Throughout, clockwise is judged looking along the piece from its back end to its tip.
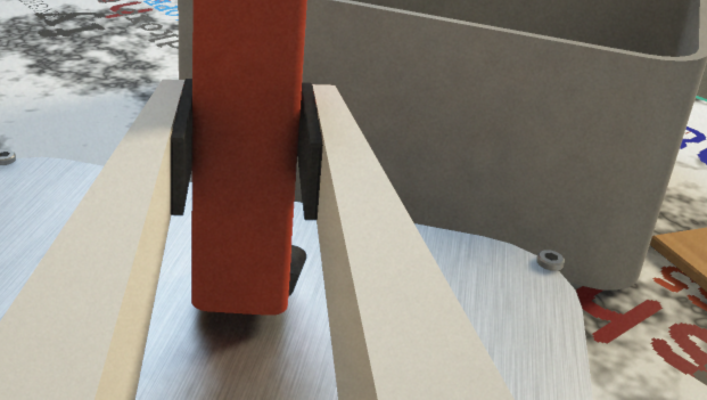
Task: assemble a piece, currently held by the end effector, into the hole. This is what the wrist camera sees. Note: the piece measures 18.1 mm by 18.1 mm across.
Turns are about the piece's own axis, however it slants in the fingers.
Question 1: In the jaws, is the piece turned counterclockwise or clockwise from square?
Clockwise
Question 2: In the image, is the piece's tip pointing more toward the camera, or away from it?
Away
